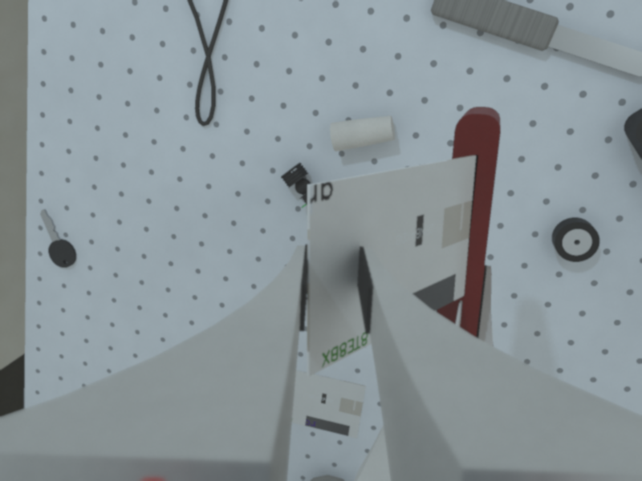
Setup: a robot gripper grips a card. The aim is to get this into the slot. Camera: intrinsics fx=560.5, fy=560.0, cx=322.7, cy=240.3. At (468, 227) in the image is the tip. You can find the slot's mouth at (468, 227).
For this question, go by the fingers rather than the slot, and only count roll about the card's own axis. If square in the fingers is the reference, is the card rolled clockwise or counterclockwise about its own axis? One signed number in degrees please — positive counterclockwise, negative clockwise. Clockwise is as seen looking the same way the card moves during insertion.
2
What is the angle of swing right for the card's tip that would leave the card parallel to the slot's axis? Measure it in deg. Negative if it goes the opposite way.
-26
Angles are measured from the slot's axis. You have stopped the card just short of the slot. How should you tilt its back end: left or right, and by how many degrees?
Right, 26°
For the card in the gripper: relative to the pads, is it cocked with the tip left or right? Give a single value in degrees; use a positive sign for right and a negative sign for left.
43
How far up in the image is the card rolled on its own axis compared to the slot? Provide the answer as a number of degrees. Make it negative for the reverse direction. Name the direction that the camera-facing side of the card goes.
1
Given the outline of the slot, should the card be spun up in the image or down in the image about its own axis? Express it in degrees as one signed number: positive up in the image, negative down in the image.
-1
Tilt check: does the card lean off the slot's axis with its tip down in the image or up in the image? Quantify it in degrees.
down, 1 degree
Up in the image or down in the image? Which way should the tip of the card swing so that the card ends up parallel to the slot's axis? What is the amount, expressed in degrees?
up, 1 degree
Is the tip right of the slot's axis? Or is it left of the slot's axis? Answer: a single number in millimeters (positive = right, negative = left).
0.0
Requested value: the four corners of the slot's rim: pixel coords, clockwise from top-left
(474, 157), (478, 157), (463, 292), (460, 291)
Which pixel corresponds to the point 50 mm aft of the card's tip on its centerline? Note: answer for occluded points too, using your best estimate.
(388, 256)
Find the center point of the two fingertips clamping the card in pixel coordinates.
(333, 265)
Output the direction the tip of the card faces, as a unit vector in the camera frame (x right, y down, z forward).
[0.68, -0.19, 0.71]
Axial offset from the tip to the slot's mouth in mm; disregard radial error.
Unclear when looking along the axis: roughly 0 to 17 mm. A look from the side would help.
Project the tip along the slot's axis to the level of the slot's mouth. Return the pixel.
(468, 227)
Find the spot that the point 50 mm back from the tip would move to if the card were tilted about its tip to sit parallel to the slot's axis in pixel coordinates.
(460, 271)
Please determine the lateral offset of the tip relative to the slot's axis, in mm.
0.0 mm
